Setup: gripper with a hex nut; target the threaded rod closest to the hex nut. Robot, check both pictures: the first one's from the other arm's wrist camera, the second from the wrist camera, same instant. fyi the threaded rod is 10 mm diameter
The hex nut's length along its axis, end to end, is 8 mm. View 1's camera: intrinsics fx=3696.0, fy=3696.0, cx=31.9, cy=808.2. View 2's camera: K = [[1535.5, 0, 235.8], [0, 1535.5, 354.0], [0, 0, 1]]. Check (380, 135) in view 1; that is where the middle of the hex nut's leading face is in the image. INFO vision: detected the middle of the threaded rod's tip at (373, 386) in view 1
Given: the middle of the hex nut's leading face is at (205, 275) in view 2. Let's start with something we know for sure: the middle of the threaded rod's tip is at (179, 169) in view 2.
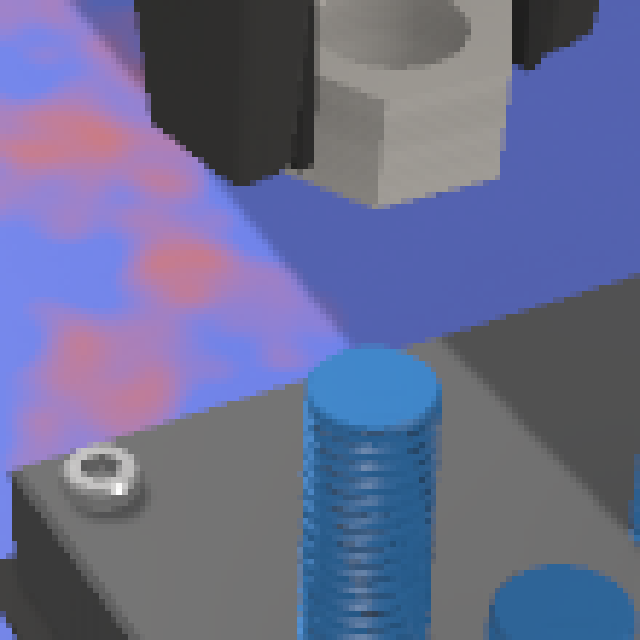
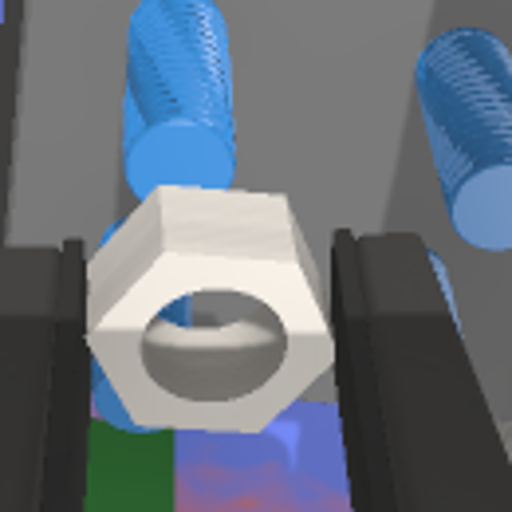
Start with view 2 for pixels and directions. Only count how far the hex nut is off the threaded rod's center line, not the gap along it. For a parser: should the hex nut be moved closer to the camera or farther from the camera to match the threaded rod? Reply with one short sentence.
It should be moved farther from the camera.
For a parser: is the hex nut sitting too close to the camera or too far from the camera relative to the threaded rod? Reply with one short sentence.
It is too close to the camera.
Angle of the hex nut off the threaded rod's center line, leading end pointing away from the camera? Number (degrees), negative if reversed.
0
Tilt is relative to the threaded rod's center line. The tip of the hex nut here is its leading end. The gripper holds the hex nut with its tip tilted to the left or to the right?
The tip is tilted to the left.
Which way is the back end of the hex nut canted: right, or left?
It's canted right.
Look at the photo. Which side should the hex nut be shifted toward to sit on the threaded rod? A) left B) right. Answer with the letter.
A
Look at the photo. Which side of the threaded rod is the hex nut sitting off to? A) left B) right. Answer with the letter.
B
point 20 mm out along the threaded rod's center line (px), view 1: (383, 149)
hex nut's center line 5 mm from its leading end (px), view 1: (386, 71)
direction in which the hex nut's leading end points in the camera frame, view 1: [-0.01, 0.73, 0.68]
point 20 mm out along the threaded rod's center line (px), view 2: (181, 314)
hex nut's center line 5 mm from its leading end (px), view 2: (210, 316)
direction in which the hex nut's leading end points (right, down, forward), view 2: [-0.09, -0.64, 0.76]
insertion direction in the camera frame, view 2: [-0.04, -0.64, 0.77]
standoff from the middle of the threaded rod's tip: 18.8 mm
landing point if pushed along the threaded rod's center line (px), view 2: (201, 142)
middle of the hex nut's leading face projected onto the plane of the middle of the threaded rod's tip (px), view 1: (371, 357)
